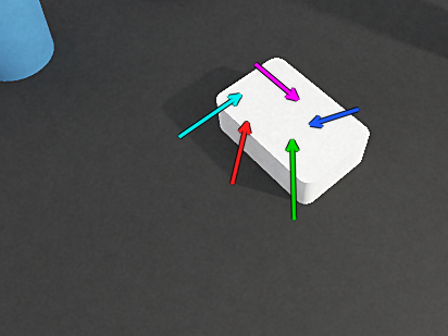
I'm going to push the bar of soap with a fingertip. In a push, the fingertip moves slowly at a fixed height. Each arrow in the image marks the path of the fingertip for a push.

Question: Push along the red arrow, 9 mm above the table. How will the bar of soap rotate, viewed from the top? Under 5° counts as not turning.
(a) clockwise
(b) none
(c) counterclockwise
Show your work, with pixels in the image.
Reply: The push goes from [232, 182] to [246, 123].
In the image, it goes mostly up.
The center of mass is at [290, 128].
The push's line passes left of the center of mass.
Pushing up, left of the center of mass, turns it clockwise.
Answer: a
